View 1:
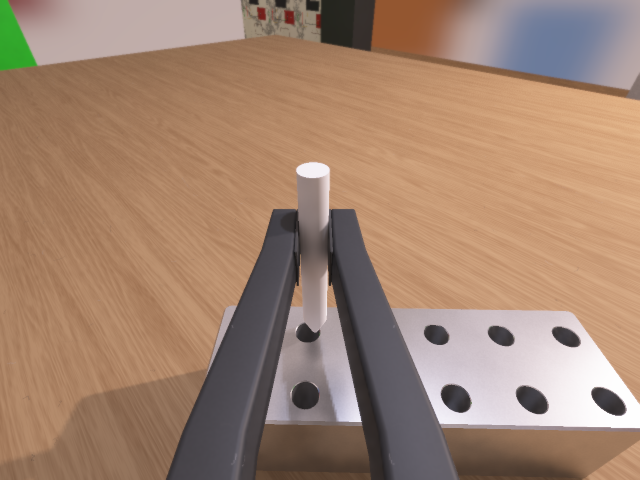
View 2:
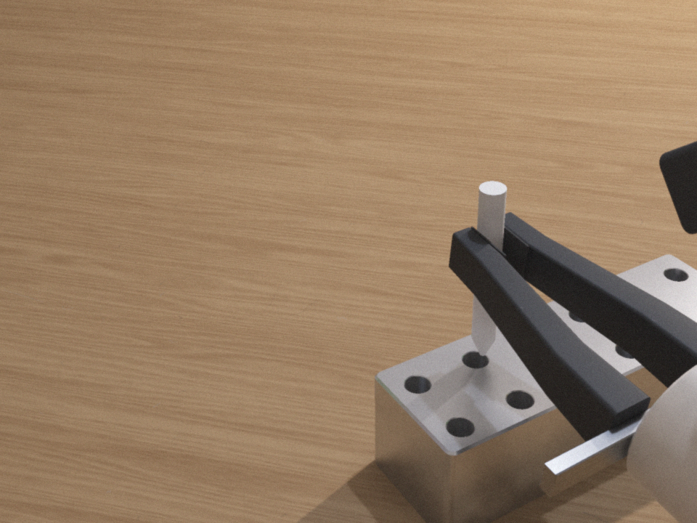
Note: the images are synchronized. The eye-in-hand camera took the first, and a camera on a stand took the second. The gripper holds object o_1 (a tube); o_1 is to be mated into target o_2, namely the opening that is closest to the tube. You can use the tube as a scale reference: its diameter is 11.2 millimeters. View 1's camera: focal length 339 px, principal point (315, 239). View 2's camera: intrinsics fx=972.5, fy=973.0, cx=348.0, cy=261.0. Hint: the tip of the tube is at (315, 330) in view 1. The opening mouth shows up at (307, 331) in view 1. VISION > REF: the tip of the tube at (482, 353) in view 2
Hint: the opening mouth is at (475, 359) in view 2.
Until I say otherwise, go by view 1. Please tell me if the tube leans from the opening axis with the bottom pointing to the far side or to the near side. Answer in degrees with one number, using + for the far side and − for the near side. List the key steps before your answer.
If it were straight, the tube would be seen about 36° from end-on
It's seen about 37° from end-on
Its rear end leans 37 - 36 = 1° to the far side, so its bottom points to the near side
Final answer: -1

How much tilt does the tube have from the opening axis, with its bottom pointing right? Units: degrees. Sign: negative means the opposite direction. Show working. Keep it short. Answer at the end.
Bottom at (315, 330)
50 mm back along its center line: (314, 253)
If it were straight, that would be at (315, 254)
The difference has a component of 1.3 px left
At about 2.47 px/mm, that's 1.3 / 2.47 = 0.5 mm
Its rear end leans asin(0.5 / 50) = 1° that way, so its bottom points right
Final answer: 1

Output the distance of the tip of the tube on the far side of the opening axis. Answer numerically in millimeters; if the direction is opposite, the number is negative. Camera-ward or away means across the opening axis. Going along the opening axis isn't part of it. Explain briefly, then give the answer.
View 1: bottom at (315, 330), opening at (307, 331)
View 2: bottom at (482, 353), opening at (475, 359)
Let g be the gap along the axis, d the offset away from view 1's camera, and s the offset to the right in view 1
s ≈ 3.6 mm
In view 1 it looks 0.8 mm out along the axis: 0.59 g + 0.81 d - 0.01 s = 0.8
In view 2 it looks 3.1 mm across the axis (right is positive): -0.66 d + 0.75 s = 3.1
Solving: g = 2.2 mm, d = -0.6 mm
Final answer: -0.6
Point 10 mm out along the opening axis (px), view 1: (307, 319)
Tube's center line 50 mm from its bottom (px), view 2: (488, 263)
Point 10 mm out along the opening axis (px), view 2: (476, 342)
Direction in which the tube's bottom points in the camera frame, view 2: [0.03, 0.83, 0.56]
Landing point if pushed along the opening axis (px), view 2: (482, 357)
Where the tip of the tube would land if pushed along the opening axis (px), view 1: (315, 332)
